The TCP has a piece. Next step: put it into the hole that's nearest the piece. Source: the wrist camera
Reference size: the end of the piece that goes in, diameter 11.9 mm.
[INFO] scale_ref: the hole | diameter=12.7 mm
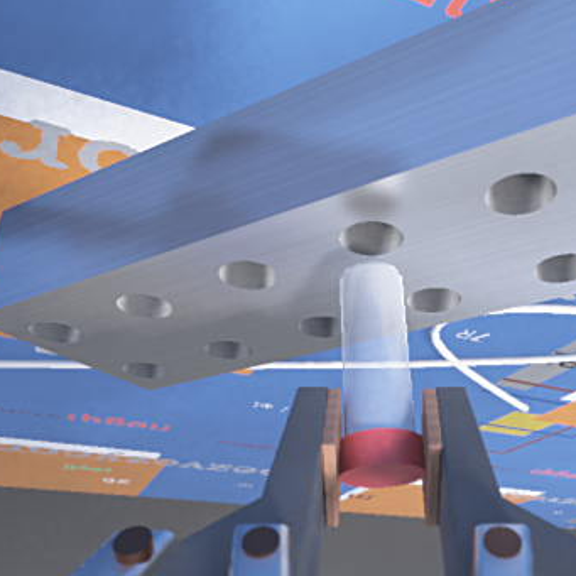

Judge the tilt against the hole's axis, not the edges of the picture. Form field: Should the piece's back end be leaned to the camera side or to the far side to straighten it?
The back end should be leaned 2.9° to the far side.
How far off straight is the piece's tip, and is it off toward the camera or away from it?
2.9°, away from the camera
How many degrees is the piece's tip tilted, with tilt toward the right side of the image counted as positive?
-2.7°
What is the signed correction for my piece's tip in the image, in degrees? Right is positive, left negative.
2.7°
